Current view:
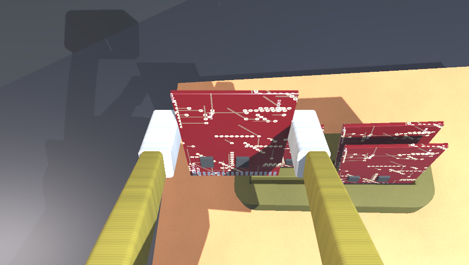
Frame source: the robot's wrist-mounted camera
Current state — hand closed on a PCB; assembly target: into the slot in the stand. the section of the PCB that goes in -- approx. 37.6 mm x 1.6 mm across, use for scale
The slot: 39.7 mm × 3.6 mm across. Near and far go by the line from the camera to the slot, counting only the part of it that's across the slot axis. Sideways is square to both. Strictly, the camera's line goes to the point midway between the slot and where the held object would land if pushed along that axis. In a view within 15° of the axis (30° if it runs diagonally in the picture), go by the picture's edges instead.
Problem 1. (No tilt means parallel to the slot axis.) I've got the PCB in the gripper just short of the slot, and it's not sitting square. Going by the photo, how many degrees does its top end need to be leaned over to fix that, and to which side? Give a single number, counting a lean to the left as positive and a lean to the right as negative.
13°

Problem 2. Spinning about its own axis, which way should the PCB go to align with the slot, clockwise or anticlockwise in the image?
It should go clockwise.

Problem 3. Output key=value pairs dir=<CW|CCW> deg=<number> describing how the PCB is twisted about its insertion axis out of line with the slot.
dir=CCW deg=4

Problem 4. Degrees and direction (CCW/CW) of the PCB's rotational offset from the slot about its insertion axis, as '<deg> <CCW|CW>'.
4 CCW

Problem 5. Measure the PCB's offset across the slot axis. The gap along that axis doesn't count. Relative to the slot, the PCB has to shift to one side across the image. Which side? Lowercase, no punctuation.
right

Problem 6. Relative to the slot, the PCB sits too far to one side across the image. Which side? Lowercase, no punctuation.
left

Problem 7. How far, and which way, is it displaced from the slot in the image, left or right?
21.5 mm left

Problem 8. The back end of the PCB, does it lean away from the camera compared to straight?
Yes

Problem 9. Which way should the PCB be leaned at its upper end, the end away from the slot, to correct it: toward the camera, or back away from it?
Toward the camera

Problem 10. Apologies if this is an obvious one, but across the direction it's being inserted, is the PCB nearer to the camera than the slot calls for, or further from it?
nearer
